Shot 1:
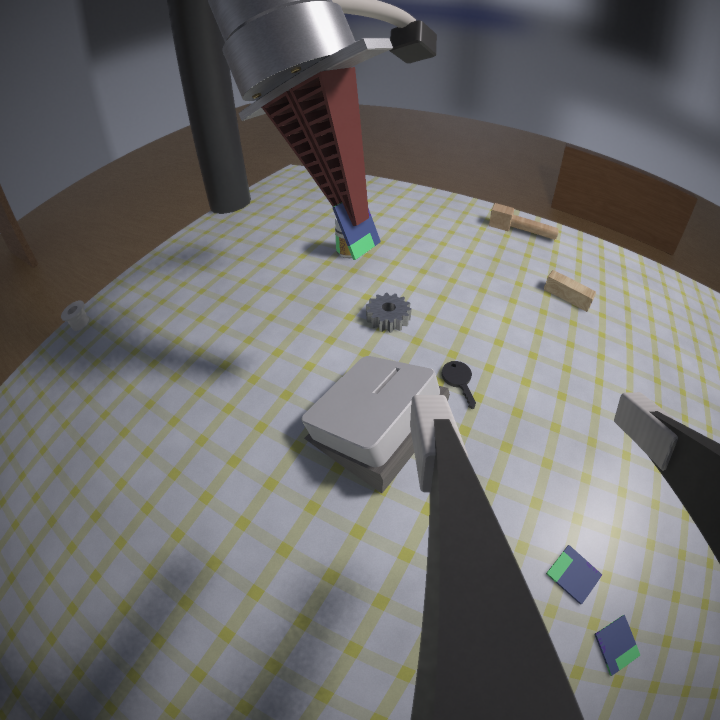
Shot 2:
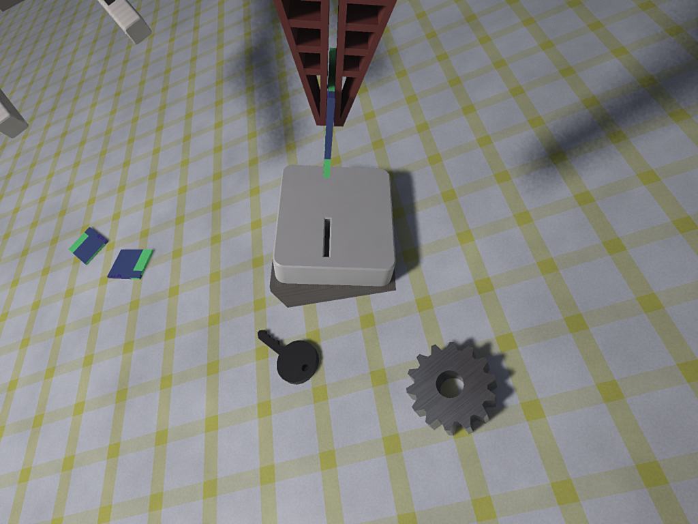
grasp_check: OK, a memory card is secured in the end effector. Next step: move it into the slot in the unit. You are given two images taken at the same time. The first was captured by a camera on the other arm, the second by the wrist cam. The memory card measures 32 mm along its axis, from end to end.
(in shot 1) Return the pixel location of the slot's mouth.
(386, 380)

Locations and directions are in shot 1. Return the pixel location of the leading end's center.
(367, 250)

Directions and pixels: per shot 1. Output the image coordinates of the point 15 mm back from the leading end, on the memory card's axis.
(358, 227)

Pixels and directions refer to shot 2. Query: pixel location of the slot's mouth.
(327, 236)

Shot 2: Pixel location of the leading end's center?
(327, 152)

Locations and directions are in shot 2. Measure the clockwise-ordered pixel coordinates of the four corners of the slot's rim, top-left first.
(325, 218), (330, 218), (329, 256), (323, 256)

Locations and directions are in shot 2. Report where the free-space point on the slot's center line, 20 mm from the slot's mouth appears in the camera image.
(328, 213)

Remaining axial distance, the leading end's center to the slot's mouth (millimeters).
80.8 mm

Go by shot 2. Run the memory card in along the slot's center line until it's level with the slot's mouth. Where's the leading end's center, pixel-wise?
(323, 269)

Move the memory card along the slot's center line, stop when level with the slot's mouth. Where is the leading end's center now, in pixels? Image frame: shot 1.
(405, 361)

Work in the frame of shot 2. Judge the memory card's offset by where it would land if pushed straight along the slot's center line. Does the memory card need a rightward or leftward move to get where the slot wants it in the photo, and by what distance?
Rightward, 1.2 mm

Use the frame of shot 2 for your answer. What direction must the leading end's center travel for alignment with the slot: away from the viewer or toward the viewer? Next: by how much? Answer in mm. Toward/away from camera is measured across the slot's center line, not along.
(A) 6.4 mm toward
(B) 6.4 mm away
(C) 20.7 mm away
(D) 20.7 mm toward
C

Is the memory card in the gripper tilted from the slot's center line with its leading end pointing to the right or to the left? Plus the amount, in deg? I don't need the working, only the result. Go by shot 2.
left, 1°

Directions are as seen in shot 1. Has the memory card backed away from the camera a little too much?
Yes

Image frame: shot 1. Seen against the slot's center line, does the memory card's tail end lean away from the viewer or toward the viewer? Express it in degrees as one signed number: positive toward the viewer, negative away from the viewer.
-1
